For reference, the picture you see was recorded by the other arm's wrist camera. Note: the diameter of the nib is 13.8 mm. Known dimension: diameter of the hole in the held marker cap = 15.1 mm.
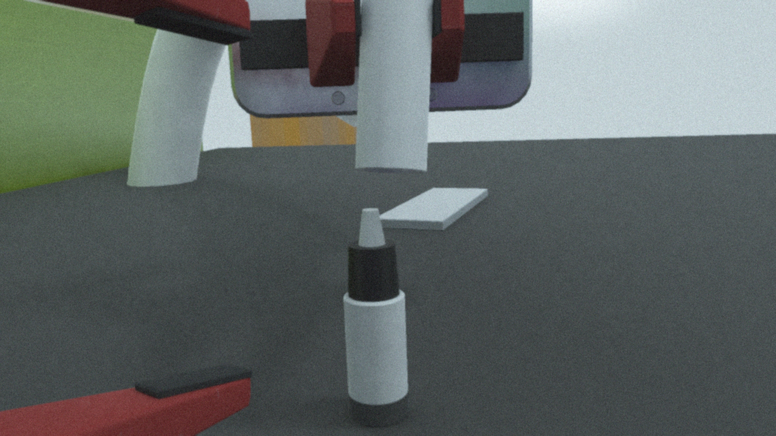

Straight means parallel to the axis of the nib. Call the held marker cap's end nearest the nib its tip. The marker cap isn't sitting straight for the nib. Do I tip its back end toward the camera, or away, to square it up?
Toward
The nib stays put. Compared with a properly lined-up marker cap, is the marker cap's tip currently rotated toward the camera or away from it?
The tip is rotated 10° toward the camera.
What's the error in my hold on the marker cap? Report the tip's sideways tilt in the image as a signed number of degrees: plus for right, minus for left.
-4°
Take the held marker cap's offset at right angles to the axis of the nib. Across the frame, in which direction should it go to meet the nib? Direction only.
left
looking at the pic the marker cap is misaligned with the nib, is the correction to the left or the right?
to the left
